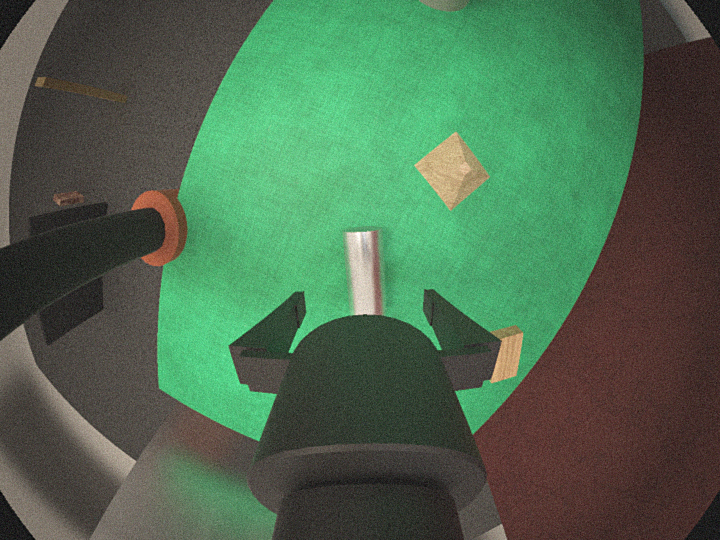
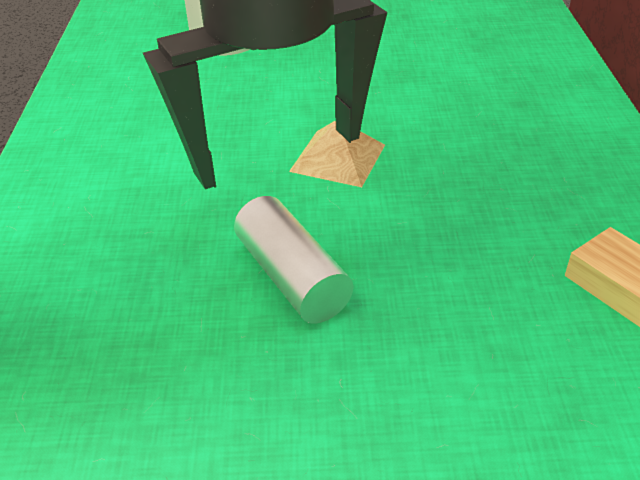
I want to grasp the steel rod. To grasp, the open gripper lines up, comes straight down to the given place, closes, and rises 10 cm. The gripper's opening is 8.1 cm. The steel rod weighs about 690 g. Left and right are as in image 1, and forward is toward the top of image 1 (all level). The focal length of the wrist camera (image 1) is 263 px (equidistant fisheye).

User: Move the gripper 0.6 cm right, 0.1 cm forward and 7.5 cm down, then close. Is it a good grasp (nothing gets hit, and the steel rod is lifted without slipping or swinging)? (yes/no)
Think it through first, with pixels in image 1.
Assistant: Open fingertips: [327, 269] and [412, 267]
Their height above the table: 1.7 cm
Way in: clear.
The fingers overlap it by 2.0 cm from their tips.
Width at the pads: 3.6 cm
Once gripped, the pads press on it head-on.
Weight: about 690 g
Center of mass: [365, 273], 0.4 cm horizontally from the middle of where it's gripped
The pads can hold that.
Answer: yes

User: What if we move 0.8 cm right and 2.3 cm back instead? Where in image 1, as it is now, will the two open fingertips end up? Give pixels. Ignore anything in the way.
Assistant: [318, 331] and [430, 328]

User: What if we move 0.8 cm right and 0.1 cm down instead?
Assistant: [316, 301] and [433, 299]

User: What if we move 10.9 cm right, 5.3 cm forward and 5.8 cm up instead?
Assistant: [515, 244] and [614, 248]

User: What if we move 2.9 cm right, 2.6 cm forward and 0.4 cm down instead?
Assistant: [346, 264] and [464, 262]

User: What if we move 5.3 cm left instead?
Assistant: [237, 299] and [346, 300]

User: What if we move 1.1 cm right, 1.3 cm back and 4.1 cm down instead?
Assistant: [328, 296] and [423, 294]

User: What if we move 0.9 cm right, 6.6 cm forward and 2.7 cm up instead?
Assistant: [305, 206] and [458, 205]
